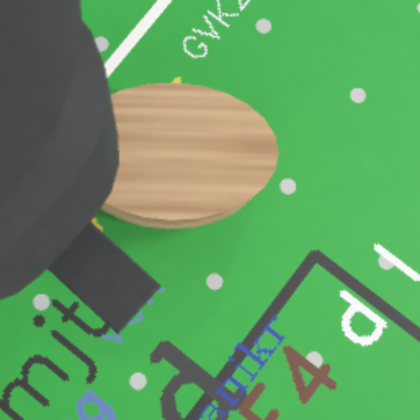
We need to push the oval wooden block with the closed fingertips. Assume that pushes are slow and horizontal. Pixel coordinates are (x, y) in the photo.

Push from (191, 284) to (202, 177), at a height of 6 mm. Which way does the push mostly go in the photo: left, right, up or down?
up

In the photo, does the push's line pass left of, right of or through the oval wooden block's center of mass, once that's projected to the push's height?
Right of it

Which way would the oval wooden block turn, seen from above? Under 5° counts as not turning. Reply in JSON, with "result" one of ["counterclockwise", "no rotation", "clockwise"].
{"result": "counterclockwise"}
